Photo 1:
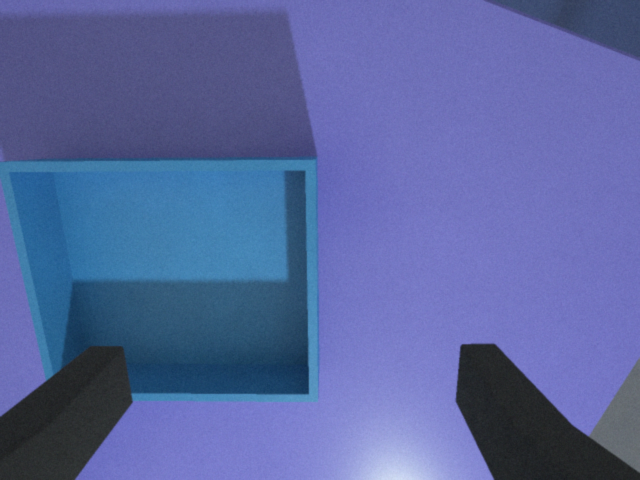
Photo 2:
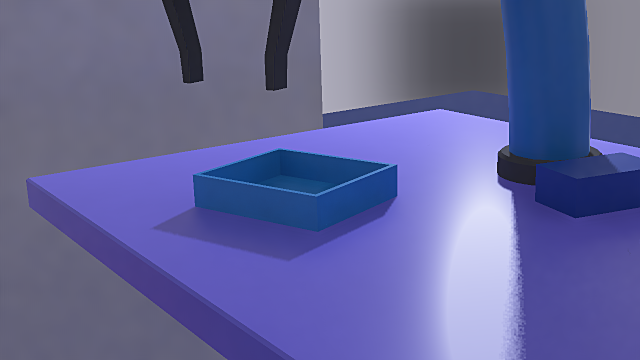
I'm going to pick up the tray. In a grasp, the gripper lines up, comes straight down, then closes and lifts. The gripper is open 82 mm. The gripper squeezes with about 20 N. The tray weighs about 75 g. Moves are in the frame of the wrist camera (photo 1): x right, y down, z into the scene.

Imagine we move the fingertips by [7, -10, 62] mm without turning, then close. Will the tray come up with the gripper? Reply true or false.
false

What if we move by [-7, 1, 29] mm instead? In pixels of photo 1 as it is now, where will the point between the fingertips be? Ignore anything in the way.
[276, 347]

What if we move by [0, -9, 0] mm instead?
[291, 336]

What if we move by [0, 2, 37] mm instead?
[299, 341]

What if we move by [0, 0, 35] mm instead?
[299, 338]

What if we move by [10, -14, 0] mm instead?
[331, 319]

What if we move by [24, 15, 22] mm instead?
[376, 397]

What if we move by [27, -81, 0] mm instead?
[399, 49]
